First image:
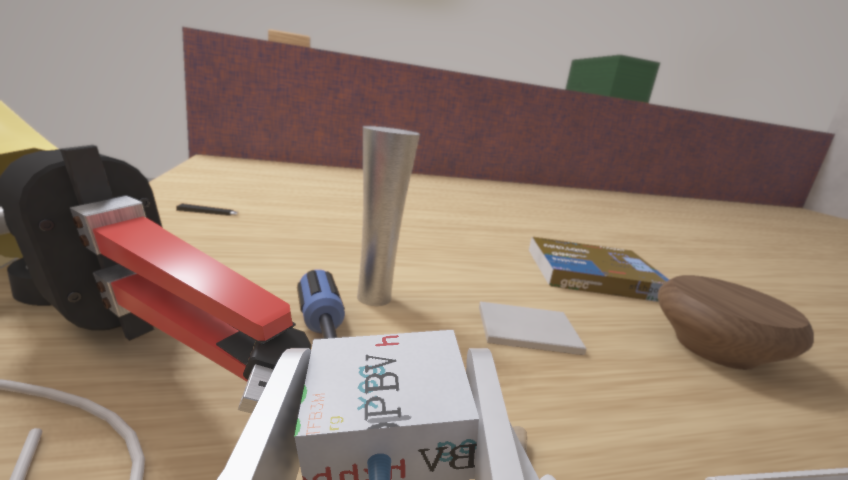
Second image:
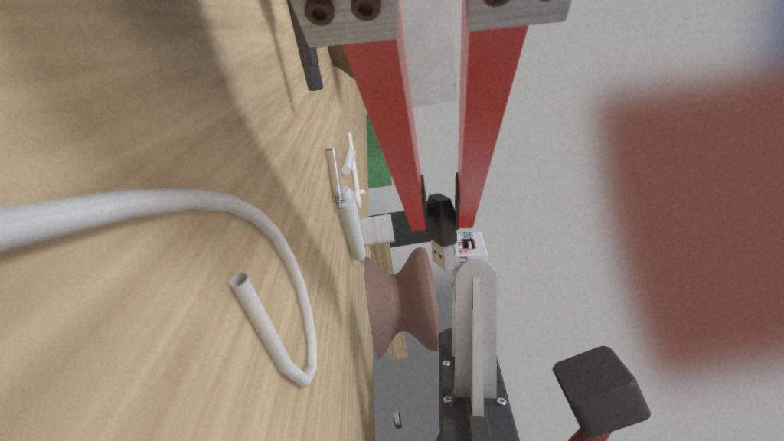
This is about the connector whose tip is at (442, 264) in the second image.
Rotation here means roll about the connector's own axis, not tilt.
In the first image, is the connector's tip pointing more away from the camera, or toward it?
Toward

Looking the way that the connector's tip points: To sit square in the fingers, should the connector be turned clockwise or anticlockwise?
Clockwise
